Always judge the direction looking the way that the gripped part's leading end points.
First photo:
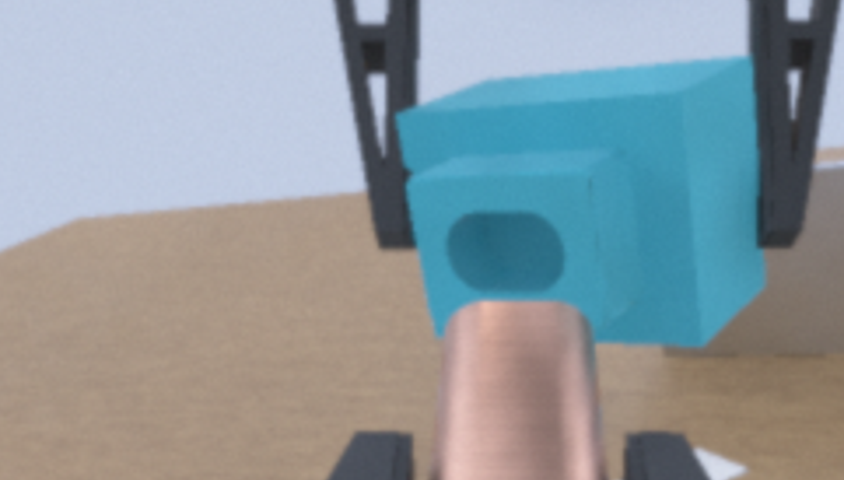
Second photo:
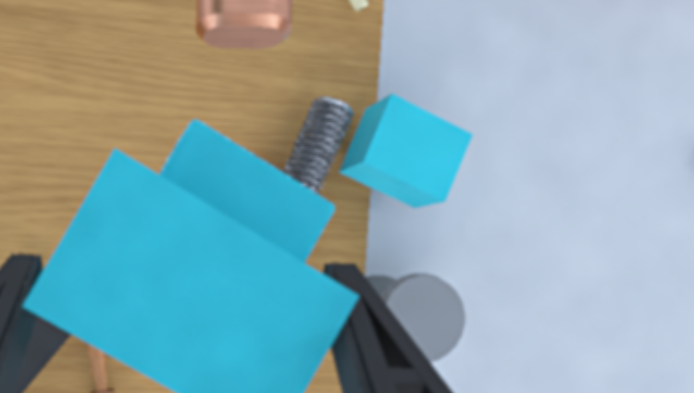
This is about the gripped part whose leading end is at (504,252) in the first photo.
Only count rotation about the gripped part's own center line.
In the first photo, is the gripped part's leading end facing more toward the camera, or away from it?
toward
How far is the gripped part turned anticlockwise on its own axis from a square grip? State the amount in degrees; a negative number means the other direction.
-9
